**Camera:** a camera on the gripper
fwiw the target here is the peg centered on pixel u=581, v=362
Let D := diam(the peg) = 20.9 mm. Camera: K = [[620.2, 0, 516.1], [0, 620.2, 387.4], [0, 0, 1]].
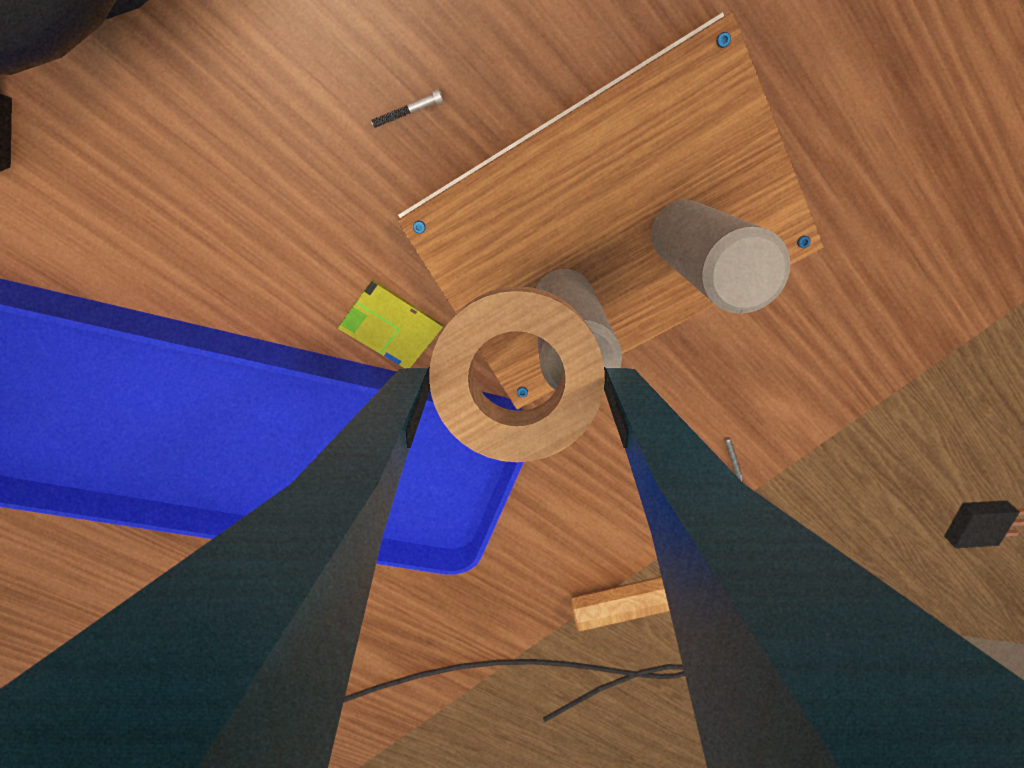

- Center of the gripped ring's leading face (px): (518,367)
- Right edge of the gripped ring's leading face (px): (598,356)
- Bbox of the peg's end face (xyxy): [548, 330, 615, 393]
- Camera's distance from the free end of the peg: 15.7 cm
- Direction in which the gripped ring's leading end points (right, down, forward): [0.03, -0.24, 0.97]
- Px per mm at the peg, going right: 4.0
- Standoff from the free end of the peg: 3.0 mm
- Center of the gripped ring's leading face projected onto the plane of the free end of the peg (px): (518,363)

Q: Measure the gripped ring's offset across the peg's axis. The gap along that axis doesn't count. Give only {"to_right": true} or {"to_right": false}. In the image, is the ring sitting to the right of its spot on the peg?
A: {"to_right": false}

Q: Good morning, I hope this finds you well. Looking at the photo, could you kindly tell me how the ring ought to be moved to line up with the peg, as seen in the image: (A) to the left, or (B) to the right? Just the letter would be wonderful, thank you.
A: B

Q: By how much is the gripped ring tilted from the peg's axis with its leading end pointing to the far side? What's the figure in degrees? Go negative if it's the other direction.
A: 9

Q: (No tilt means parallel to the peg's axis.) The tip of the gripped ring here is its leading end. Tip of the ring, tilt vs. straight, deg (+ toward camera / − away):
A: -9°
